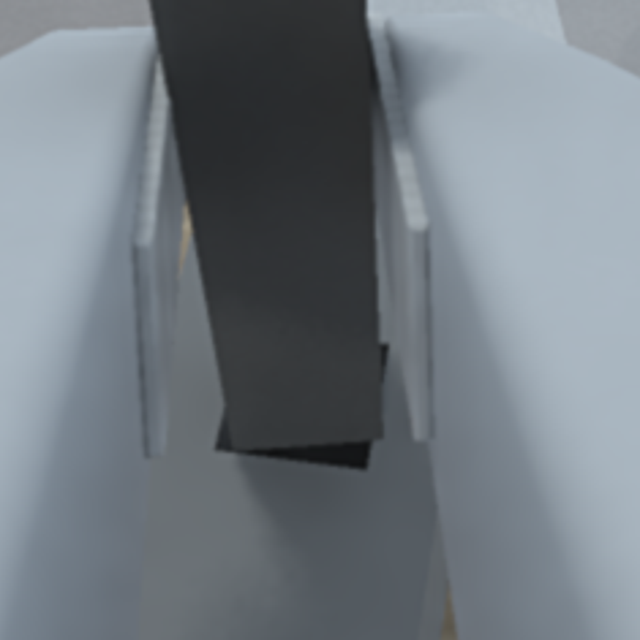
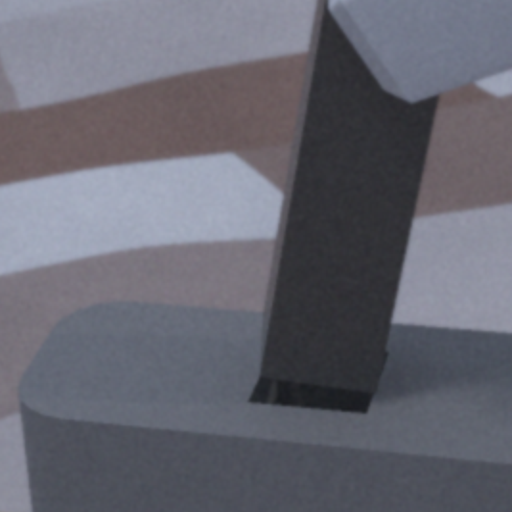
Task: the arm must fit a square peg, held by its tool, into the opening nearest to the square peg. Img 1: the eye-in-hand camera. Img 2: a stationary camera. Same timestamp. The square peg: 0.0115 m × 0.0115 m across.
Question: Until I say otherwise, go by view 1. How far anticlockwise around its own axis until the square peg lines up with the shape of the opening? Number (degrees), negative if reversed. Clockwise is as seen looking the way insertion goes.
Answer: -12
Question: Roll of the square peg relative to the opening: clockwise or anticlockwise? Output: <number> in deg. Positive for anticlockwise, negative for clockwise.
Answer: 12
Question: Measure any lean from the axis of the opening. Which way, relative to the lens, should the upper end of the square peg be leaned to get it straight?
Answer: Away from the lens
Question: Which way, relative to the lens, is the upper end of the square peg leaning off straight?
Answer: Toward the lens
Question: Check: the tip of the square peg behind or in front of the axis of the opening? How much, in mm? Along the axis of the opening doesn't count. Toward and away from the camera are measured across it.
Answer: 0.1 mm behind
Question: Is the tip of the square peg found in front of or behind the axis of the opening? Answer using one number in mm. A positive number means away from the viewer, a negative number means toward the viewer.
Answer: 0.1
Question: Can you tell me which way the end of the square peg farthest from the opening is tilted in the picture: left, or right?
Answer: Left
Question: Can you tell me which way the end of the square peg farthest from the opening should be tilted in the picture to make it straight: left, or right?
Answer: Right
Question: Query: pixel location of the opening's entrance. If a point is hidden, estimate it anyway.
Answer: [303, 395]
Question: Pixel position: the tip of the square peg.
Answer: [305, 377]
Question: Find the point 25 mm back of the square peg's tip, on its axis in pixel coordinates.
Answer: [289, 230]
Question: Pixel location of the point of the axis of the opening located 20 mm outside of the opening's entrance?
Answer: [302, 238]
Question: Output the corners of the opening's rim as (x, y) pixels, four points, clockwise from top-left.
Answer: [243, 324], [390, 343], [367, 470], [213, 450]
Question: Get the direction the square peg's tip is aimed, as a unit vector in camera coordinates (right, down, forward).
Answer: [-0.01, 0.57, 0.82]
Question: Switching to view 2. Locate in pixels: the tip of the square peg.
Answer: [317, 356]
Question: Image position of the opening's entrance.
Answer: [319, 376]
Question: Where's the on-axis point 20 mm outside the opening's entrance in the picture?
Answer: [312, 197]
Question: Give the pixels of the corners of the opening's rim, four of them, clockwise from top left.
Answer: [275, 341], [389, 351], [366, 413], [247, 402]
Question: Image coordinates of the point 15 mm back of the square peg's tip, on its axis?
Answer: [342, 227]
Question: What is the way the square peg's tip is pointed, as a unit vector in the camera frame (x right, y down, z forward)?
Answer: [-0.12, 0.85, 0.51]
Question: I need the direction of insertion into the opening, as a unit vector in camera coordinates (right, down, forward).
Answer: [0.07, 0.89, 0.46]
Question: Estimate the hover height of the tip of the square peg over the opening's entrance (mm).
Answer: 2.3
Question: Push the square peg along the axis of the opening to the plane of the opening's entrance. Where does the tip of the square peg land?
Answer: [318, 375]
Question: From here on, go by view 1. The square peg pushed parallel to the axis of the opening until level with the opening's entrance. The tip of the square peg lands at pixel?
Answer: [305, 394]
